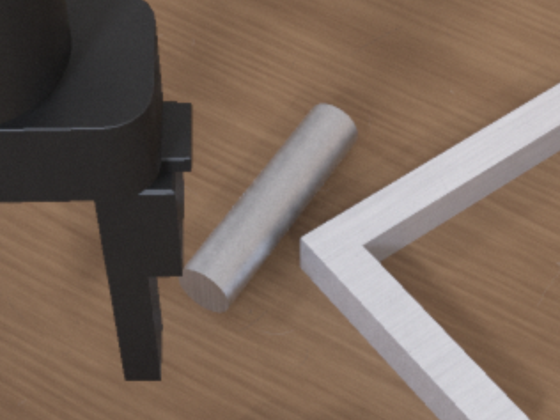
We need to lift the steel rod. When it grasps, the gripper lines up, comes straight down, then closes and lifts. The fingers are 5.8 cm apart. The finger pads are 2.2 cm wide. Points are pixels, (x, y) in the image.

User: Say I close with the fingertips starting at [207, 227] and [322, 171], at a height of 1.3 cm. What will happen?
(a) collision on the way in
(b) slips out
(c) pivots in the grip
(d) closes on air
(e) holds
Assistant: a
